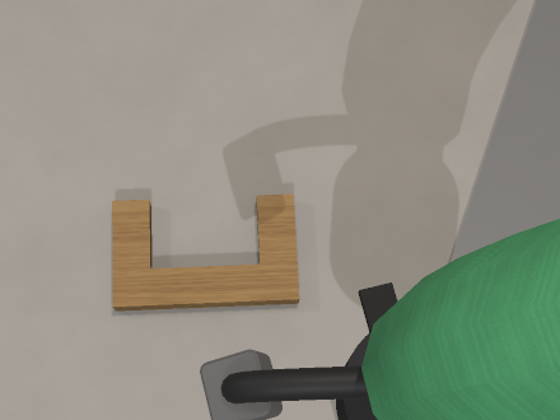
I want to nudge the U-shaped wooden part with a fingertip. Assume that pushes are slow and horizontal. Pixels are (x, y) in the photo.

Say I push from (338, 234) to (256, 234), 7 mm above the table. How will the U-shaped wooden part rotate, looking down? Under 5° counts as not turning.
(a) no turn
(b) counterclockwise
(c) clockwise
b
